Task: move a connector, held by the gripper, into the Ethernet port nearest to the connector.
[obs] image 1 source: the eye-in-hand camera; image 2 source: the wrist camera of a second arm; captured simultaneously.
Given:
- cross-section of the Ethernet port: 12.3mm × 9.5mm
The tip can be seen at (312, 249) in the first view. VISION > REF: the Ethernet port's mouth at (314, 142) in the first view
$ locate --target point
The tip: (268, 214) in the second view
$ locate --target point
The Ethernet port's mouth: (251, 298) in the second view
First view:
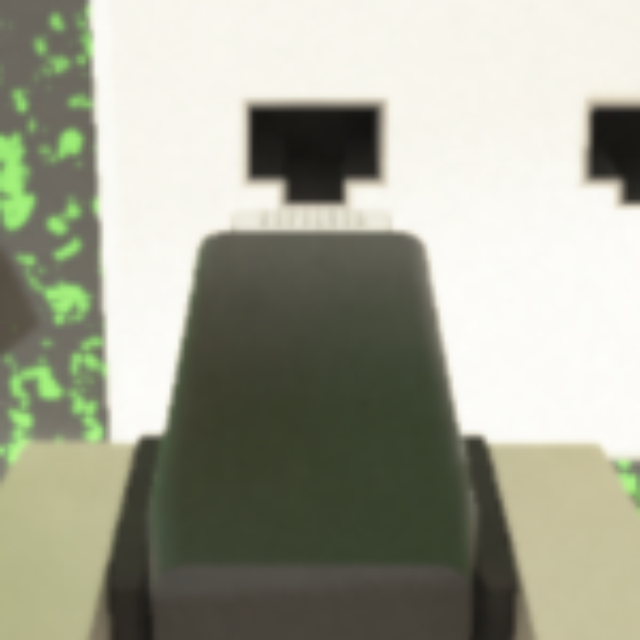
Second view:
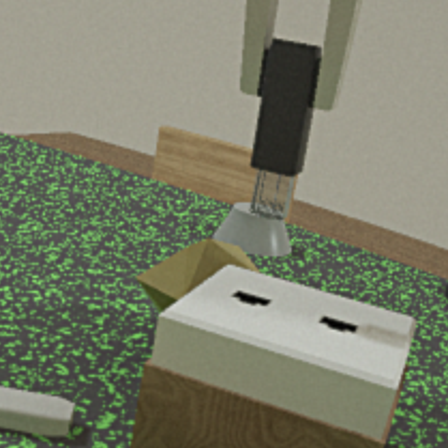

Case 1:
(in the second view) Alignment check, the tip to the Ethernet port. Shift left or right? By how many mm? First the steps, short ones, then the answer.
Tip at (268, 214), Ethernet port at (251, 298)
Gap along the axis ≈ 29.4 mm
Pushed straight in, it lands at (251, 298)
Its miss has a component of 0.4 px left
Scale that way ≈ 2.93 px/mm
Offset = 0.4 / 2.93 = 0.1 mm
So: 0.1 mm right
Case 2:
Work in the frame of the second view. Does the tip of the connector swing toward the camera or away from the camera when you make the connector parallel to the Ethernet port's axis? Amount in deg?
0 degrees
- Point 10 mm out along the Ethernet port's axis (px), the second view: (257, 270)
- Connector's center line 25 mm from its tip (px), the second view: (281, 139)
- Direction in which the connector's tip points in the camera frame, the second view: [-0.12, 0.93, 0.33]
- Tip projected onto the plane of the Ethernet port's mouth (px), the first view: (312, 140)
